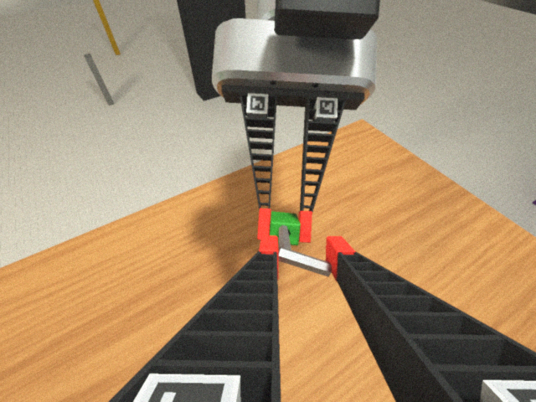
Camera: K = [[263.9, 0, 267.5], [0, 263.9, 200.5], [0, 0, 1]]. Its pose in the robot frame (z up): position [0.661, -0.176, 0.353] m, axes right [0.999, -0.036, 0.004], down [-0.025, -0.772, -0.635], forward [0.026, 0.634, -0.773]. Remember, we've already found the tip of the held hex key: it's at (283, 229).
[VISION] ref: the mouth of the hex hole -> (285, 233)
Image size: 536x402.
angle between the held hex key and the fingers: 3°
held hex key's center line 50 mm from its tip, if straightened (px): (286, 250)
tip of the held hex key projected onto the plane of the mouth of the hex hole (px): (283, 229)

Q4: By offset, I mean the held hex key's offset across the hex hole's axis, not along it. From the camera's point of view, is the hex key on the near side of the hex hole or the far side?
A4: The near side.

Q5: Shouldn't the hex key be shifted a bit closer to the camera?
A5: No

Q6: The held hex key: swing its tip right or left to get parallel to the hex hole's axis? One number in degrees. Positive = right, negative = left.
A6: 0

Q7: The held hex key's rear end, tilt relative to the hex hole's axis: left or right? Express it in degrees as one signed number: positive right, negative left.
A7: 0

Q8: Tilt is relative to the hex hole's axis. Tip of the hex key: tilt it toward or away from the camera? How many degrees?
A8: Toward, 3°

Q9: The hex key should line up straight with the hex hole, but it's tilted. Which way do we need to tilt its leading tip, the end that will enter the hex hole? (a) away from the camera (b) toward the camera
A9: b

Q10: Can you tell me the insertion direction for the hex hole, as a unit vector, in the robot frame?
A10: [0.05, 0.74, -0.67]

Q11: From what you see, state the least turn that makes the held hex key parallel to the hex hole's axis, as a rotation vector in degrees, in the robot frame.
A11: [3, 0, 1]

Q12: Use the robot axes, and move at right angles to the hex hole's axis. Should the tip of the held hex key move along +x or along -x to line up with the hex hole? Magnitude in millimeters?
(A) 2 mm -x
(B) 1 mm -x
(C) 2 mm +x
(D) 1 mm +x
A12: C

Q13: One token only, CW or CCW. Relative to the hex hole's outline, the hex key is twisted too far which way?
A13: CW

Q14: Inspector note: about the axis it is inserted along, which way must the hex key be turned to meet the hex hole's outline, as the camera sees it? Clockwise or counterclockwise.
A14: counterclockwise
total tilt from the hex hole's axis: 3°
